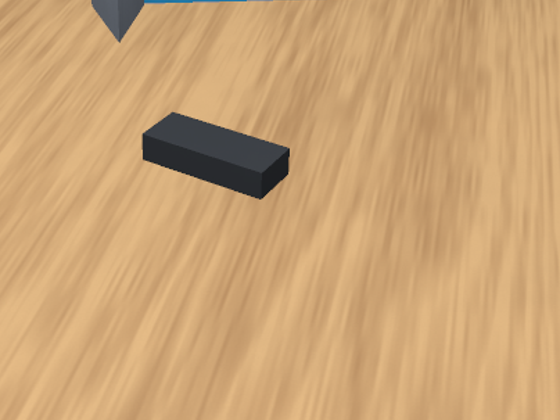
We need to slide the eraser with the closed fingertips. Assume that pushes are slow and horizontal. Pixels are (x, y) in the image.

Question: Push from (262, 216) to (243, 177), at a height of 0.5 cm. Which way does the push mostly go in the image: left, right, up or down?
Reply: up

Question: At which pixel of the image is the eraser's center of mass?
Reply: (215, 154)

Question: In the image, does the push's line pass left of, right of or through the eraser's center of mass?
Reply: Right of it

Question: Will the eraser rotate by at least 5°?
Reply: Yes.
